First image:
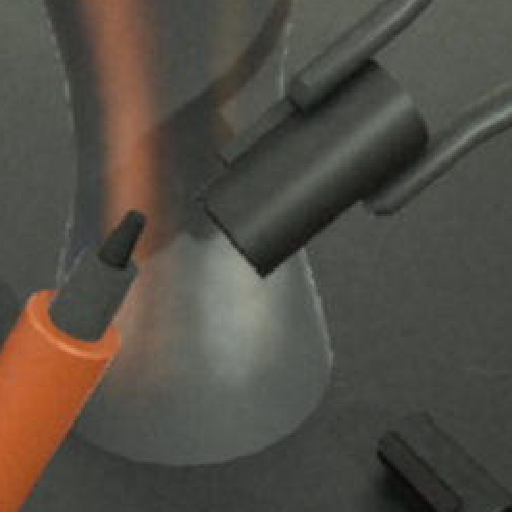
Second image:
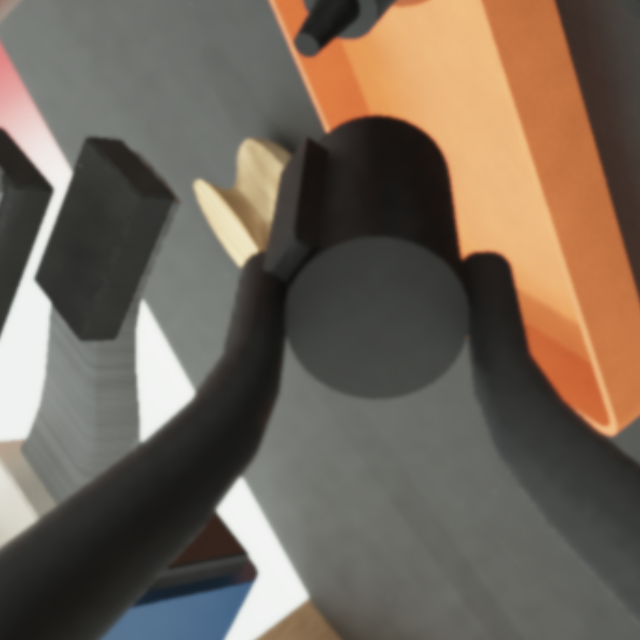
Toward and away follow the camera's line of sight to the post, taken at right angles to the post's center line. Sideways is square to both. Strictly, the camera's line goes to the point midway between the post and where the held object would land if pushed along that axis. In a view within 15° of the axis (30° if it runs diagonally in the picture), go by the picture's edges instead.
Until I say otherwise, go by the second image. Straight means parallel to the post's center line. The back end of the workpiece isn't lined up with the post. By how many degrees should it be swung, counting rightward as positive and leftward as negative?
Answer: -10°

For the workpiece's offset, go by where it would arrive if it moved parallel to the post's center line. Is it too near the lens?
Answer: No

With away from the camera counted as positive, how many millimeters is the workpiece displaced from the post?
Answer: 2.5 mm

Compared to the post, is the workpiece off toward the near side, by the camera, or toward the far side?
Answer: Toward the far side, 2.5 mm.

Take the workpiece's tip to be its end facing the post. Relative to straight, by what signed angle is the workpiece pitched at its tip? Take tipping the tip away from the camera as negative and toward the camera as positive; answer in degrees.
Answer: -27°

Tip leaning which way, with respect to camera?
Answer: Away from the camera.

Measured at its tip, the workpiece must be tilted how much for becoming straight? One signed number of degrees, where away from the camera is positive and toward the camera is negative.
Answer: -27°

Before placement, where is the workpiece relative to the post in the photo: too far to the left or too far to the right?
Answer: It's too far to the right.
